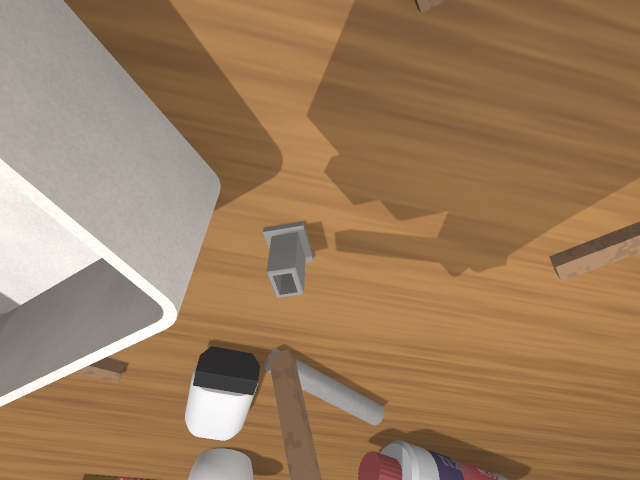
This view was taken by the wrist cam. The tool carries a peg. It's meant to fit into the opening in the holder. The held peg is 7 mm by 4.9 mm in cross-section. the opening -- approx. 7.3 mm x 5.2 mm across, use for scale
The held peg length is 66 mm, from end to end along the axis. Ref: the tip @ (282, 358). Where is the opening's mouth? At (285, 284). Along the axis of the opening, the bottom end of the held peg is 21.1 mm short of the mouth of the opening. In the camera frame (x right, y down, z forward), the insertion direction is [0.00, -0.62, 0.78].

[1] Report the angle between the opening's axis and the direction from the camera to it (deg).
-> 45
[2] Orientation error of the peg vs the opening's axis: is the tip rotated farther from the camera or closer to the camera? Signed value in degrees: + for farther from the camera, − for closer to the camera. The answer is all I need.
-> -10
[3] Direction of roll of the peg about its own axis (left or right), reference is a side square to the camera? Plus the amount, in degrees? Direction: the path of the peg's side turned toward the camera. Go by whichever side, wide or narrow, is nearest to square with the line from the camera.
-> 11 degrees left
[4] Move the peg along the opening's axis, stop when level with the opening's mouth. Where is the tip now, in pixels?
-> (287, 294)
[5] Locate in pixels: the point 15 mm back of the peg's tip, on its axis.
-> (294, 421)
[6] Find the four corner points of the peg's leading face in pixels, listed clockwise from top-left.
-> (268, 355), (287, 349), (295, 360), (276, 366)
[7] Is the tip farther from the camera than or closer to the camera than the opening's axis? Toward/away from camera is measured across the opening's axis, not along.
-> Farther
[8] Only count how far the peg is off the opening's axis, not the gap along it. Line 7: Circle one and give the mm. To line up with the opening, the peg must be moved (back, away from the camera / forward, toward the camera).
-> Forward, toward the camera, 3.7 mm
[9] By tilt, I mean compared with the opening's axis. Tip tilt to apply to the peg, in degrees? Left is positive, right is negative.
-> -15°
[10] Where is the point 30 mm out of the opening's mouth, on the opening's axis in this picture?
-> (276, 381)
